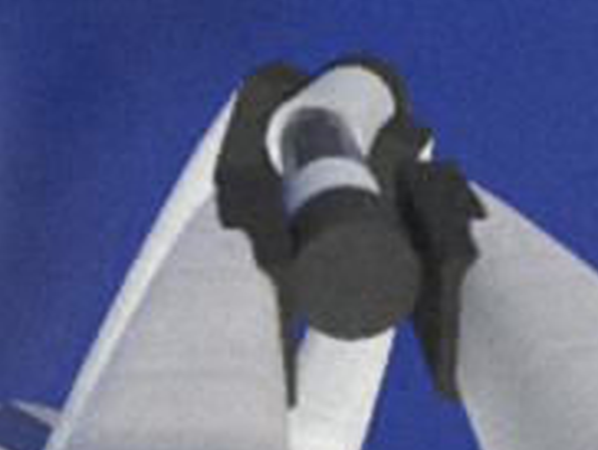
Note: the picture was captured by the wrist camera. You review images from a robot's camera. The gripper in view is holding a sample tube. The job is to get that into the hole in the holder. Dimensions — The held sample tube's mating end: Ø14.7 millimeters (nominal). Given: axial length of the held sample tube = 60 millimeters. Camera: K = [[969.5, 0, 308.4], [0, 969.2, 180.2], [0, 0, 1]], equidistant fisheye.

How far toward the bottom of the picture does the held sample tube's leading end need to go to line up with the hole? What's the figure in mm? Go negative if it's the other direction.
1.4

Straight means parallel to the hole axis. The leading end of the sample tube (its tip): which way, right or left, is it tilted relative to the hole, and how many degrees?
Left, 22°

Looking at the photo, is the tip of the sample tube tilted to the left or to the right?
To the left.
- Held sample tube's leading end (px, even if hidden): (317, 145)
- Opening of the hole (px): (314, 144)
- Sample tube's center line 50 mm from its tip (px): (347, 252)
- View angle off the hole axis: 24°
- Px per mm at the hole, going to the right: 4.9
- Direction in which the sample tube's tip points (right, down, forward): [-0.08, -0.34, 0.94]
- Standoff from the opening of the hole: 5.0 mm
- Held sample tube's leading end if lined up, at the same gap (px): (307, 151)
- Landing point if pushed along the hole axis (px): (325, 138)
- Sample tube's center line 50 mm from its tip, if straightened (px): (216, 242)
